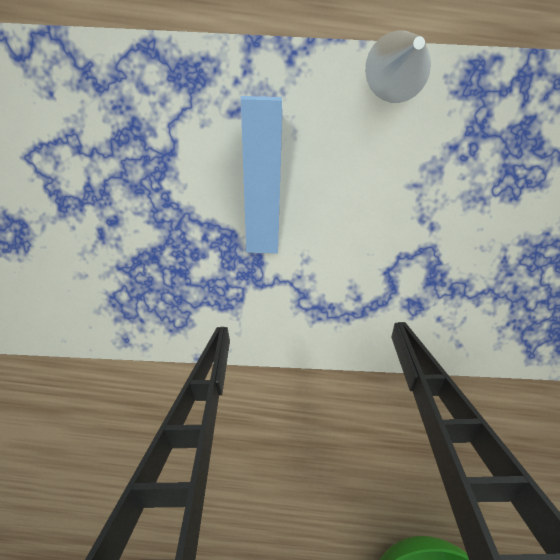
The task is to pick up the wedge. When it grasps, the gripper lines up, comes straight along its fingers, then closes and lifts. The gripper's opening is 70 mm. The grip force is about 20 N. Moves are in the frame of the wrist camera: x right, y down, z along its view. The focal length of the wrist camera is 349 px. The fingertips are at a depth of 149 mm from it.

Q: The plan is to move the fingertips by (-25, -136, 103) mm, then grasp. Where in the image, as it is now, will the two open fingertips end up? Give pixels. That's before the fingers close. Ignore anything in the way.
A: (215, 124) and (311, 121)

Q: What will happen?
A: It's held firmly, and lifts cleanly.
